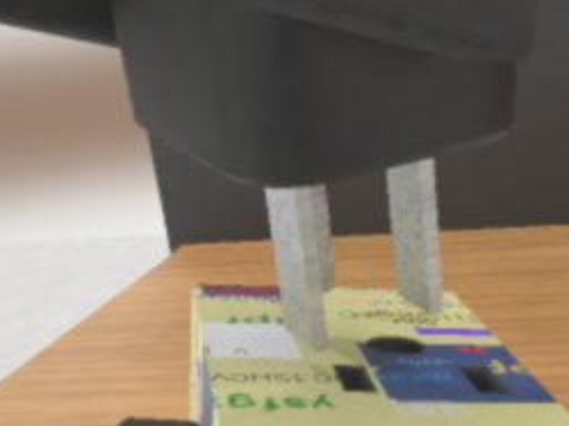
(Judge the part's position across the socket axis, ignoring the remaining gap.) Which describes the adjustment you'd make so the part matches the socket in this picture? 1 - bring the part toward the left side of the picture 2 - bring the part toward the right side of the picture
2
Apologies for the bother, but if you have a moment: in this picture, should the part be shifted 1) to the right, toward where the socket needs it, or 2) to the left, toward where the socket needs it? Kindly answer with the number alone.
1
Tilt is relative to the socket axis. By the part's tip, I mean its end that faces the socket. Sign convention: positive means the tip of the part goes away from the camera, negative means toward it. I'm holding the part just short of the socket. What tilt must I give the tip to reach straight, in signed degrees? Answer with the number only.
-9
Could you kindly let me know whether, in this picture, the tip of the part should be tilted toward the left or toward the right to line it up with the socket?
The tip should be tilted toward the left.
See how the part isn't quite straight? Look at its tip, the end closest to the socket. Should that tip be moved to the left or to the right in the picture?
Left
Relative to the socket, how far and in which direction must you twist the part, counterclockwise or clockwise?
Twist it 19° clockwise.
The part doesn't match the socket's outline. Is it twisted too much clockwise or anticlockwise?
anticlockwise
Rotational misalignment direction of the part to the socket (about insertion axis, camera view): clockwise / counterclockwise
counterclockwise
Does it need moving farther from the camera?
No.
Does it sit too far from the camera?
Yes.
